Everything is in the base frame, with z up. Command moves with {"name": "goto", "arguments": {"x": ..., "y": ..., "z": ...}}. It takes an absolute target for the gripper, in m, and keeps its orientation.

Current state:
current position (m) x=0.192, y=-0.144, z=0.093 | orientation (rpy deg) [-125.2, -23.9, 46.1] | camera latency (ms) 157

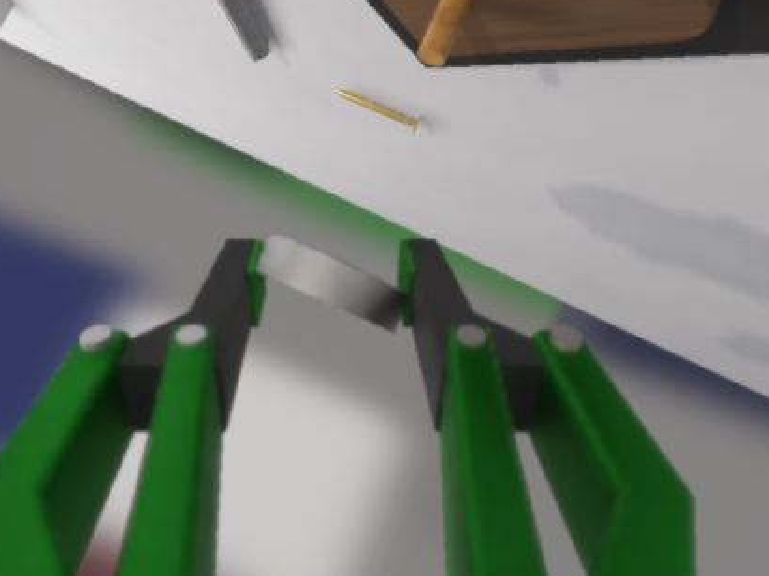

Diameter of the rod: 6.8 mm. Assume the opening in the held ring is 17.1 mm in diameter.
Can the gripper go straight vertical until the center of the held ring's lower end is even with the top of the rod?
{"name": "goto", "arguments": {"x": 0.192, "y": -0.144, "z": 0.039}}
